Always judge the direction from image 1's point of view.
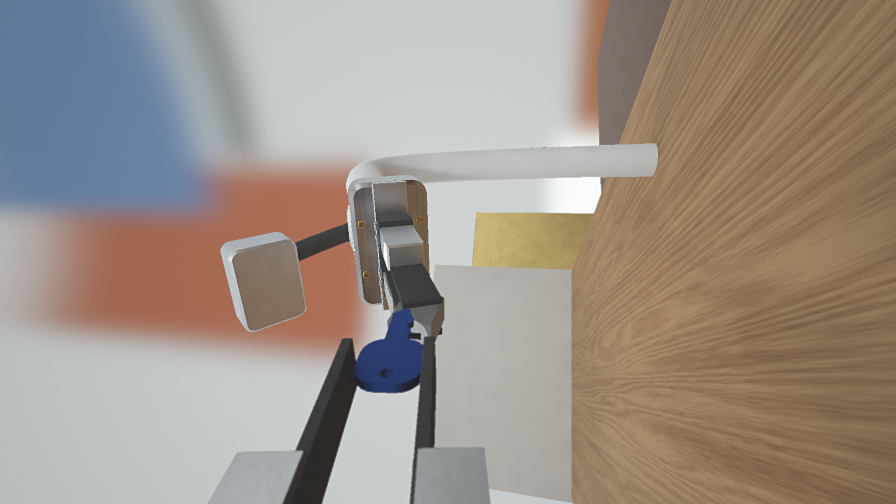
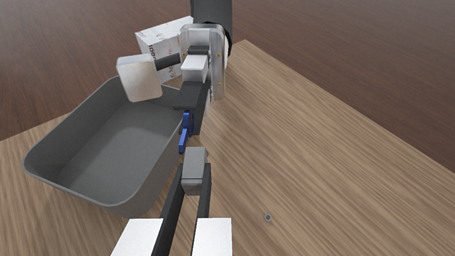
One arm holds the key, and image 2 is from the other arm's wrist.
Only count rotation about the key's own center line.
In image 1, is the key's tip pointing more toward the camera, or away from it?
away
